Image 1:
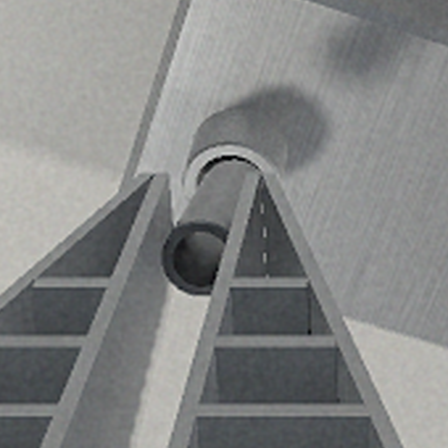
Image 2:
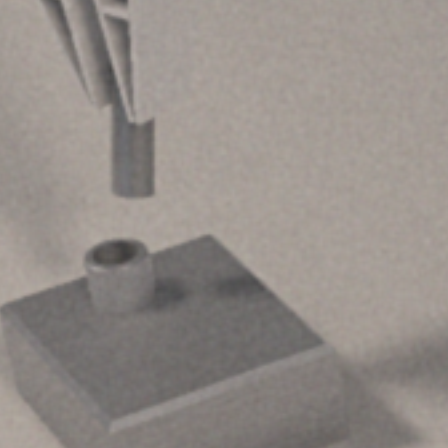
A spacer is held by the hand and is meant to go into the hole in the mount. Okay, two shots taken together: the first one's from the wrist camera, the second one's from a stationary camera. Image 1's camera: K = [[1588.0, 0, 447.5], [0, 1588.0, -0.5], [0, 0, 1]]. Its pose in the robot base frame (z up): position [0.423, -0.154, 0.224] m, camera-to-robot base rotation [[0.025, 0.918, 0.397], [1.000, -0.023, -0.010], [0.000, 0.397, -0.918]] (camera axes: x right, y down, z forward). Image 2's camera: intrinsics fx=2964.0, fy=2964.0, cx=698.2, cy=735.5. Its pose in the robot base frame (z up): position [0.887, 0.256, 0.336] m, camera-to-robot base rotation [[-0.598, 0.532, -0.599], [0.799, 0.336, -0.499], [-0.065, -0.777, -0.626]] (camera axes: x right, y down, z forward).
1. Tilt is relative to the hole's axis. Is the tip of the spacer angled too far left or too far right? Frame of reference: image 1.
Too far right
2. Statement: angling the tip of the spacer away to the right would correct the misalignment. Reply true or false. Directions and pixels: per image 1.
false
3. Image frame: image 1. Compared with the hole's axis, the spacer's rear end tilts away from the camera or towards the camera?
Towards
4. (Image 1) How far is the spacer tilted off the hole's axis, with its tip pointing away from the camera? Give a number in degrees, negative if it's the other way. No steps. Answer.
14
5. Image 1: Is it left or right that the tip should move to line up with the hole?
Left
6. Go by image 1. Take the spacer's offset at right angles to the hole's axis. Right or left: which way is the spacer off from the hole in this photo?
It's off to the right.
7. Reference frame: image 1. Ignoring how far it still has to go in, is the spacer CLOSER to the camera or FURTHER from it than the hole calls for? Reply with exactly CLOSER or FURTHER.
CLOSER
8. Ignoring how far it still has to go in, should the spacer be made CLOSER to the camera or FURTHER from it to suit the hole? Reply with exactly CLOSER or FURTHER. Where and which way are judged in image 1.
FURTHER
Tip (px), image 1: (234, 193)
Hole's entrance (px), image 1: (231, 186)
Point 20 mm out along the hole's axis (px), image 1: (211, 265)
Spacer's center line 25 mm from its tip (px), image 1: (203, 254)
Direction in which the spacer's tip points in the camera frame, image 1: [0.01, -0.16, 0.99]
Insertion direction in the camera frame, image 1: [0.00, -0.40, 0.92]
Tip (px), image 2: (133, 192)
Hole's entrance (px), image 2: (115, 253)
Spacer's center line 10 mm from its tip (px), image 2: (132, 145)
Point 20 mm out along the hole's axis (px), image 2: (97, 167)
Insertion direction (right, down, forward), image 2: [0.06, 0.78, 0.63]
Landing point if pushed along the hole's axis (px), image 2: (143, 244)
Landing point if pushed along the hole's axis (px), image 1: (245, 147)
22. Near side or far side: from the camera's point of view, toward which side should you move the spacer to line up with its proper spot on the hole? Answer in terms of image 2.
Near side
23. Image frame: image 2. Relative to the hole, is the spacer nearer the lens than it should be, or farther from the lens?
Farther
